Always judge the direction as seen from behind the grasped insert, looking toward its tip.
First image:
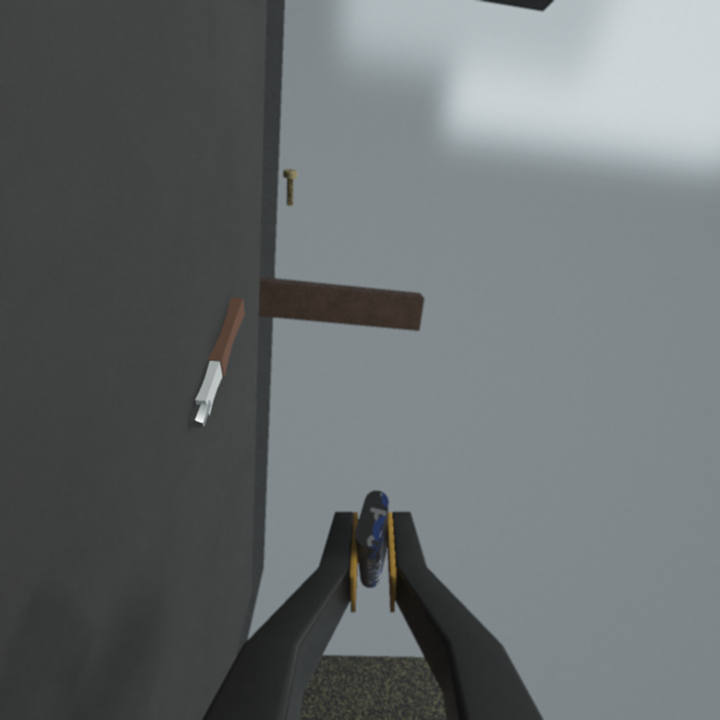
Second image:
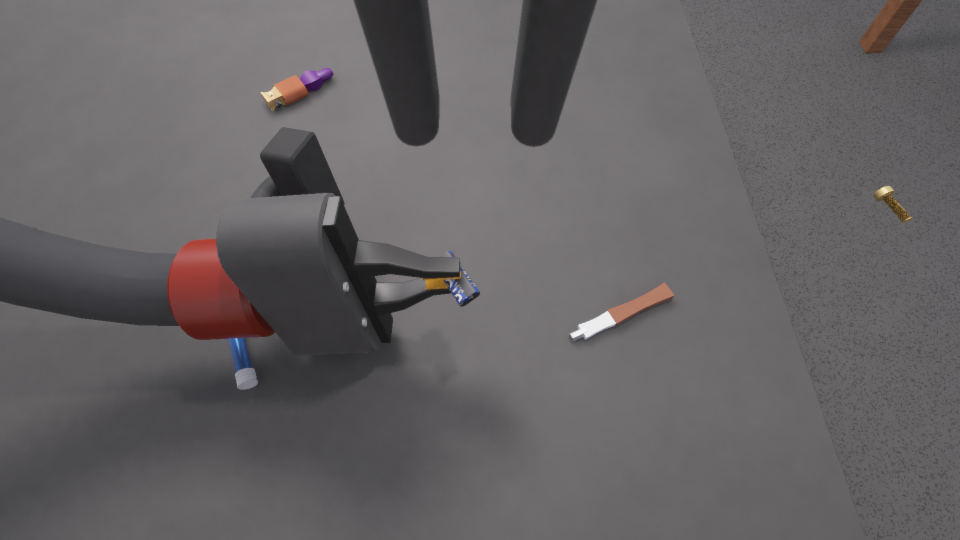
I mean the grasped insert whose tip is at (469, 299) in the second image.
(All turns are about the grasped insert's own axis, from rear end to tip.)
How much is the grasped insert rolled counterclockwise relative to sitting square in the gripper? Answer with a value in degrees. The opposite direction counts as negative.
-15
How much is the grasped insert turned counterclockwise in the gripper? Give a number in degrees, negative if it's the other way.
-15
